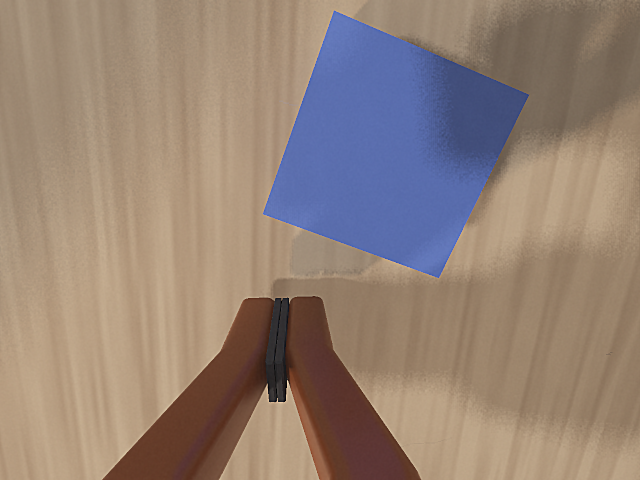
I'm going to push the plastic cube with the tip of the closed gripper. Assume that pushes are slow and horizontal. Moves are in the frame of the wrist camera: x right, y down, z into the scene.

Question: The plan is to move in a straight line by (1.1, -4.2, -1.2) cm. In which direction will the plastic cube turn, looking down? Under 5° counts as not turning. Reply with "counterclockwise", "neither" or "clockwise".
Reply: clockwise

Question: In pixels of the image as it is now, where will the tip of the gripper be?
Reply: (320, 155)

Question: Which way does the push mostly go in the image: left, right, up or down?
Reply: up

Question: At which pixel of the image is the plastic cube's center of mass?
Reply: (376, 149)

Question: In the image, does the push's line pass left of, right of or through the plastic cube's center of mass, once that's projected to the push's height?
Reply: Left of it

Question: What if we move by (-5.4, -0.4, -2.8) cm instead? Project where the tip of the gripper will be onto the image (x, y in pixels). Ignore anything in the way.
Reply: (19, 319)

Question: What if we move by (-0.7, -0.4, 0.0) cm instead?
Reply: (257, 301)
